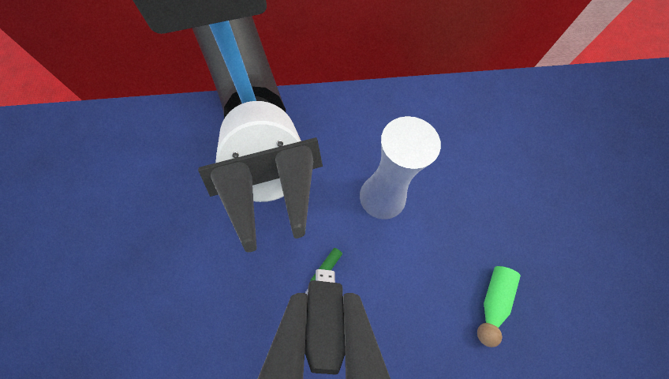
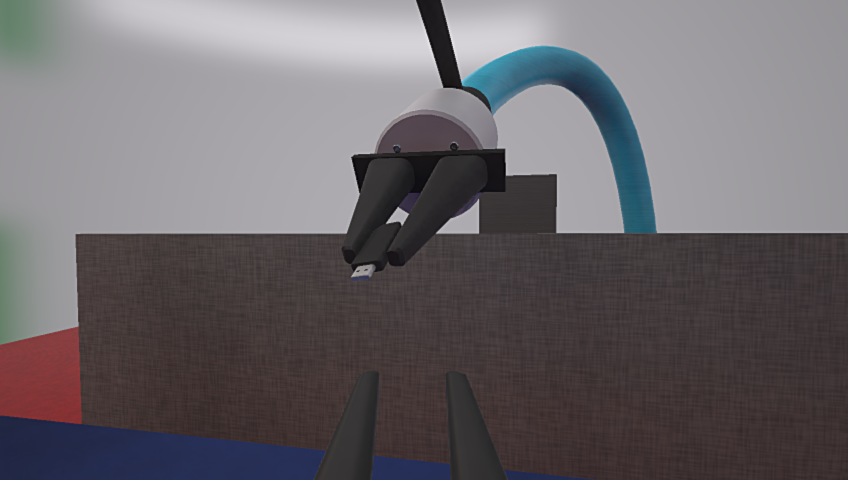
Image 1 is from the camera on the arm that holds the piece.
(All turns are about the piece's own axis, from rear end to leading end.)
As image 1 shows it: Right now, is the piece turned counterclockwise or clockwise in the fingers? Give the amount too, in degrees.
11.8° clockwise
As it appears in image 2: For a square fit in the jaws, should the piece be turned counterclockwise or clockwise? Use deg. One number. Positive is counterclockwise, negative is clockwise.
-11.8
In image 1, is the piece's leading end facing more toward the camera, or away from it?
Away
